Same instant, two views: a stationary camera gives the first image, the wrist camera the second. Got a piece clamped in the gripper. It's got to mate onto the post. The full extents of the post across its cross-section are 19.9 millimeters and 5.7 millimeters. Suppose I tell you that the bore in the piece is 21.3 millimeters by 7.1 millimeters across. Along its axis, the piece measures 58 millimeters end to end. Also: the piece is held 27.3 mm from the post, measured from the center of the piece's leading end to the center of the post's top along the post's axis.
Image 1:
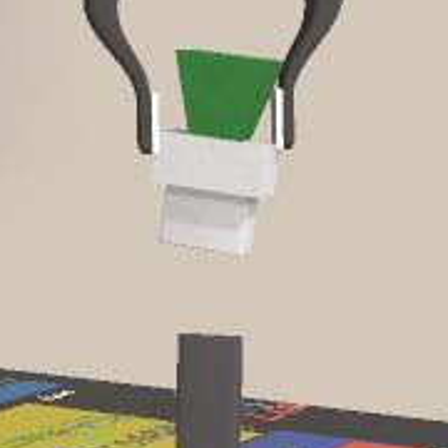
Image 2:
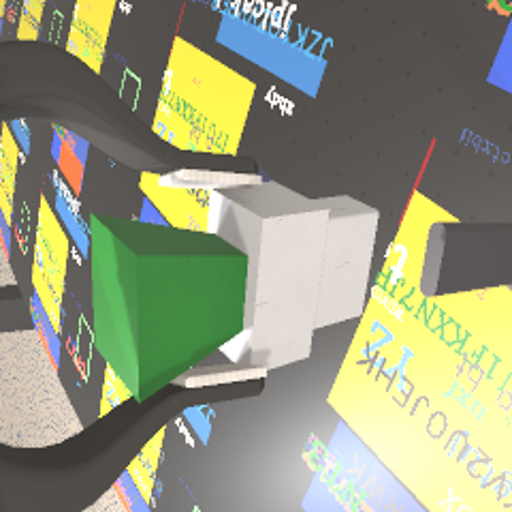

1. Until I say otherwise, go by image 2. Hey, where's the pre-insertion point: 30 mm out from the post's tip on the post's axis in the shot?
x=349, y=267

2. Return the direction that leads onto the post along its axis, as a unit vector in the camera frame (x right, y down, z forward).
[0.74, -0.07, 0.67]

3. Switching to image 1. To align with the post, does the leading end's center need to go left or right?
Right

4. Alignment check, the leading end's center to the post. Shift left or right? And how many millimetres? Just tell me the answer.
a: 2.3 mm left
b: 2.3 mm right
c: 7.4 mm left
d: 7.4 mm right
b

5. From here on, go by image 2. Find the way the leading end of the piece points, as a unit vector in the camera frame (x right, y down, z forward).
[0.75, -0.18, 0.63]

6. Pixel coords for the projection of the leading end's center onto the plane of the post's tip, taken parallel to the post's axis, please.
x=428, y=250

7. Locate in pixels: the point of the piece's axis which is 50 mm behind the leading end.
x=154, y=298

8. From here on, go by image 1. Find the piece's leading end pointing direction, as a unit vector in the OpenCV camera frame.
[-0.12, 0.98, 0.13]

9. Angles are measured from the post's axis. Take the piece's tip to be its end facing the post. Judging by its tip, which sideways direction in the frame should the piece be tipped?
Right

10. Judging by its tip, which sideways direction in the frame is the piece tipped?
Left

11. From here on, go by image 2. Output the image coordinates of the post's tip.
x=432, y=260

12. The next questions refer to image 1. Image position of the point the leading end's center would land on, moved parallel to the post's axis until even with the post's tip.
x=202, y=336

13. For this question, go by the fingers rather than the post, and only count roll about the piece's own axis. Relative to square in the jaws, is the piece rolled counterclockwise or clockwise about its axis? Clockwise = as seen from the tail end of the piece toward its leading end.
Clockwise

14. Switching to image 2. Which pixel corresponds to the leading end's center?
x=353, y=255

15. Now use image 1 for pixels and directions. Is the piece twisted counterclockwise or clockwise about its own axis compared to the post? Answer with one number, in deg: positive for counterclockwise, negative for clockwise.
-7

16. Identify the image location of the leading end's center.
x=204, y=247

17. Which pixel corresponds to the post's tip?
x=210, y=336

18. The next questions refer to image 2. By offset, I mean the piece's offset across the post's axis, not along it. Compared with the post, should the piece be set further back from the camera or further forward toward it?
Further forward

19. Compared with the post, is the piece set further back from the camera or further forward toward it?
Further back
